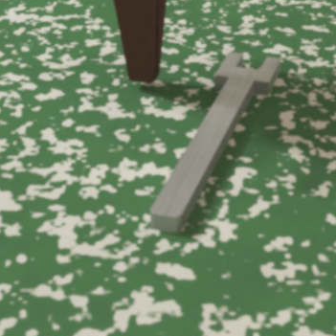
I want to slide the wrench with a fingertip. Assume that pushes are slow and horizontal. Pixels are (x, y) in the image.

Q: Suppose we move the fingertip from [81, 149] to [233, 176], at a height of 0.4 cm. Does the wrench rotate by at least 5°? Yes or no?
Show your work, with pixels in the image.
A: In the image, it goes mostly right.
The center of mass is at [220, 122].
The push's line passes below the center of mass.
Pushing right, below the center of mass, turns it counterclockwise.
Answer: Yes
